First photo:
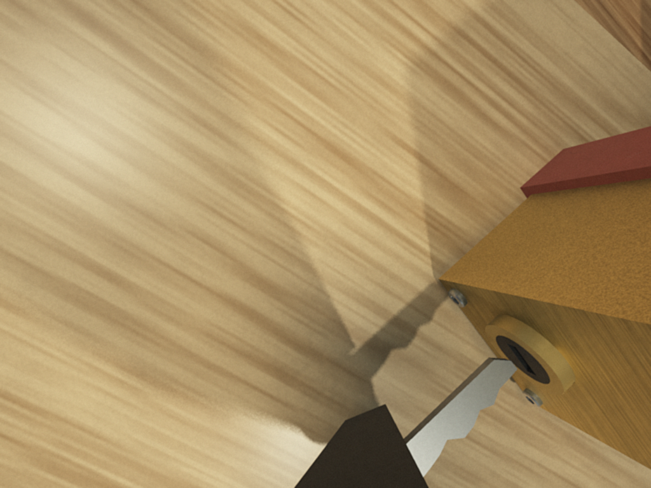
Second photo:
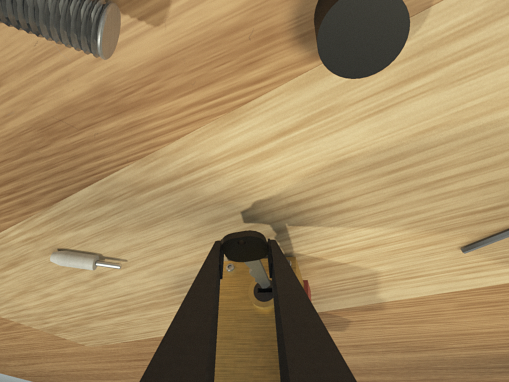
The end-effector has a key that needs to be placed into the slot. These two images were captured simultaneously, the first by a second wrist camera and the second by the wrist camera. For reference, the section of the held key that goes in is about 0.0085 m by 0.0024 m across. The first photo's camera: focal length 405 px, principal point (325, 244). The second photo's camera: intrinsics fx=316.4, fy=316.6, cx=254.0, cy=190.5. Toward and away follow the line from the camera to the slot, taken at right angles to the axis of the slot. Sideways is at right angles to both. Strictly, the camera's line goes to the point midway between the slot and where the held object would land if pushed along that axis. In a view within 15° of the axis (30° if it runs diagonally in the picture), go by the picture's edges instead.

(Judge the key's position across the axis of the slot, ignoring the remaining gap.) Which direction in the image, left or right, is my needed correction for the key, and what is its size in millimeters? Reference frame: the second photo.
Left, 1 mm
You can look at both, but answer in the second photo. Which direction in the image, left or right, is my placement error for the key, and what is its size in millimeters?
Right, 1 mm
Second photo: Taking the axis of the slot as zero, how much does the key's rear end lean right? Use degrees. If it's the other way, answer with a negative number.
0
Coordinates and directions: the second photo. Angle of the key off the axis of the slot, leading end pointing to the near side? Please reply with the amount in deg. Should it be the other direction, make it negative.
0
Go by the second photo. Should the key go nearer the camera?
Yes
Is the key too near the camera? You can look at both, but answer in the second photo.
No
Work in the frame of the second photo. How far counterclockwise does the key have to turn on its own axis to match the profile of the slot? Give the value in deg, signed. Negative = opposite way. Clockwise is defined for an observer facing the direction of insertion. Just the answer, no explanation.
-6
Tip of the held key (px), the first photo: (511, 363)
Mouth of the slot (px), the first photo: (521, 359)
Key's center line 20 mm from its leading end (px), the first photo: (450, 422)
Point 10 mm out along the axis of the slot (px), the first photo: (492, 388)
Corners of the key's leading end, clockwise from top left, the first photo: (504, 358), (510, 360), (517, 369), (511, 366)
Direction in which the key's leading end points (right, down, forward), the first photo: [0.76, -0.63, 0.15]
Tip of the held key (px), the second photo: (264, 286)
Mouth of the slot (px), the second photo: (265, 290)
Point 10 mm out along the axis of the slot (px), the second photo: (261, 282)
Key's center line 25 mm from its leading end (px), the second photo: (254, 266)
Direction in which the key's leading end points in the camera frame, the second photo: [0.24, 0.66, 0.71]
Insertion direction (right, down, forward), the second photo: [0.25, 0.66, 0.71]
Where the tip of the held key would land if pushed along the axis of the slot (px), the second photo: (265, 288)
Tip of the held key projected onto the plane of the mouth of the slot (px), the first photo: (517, 357)
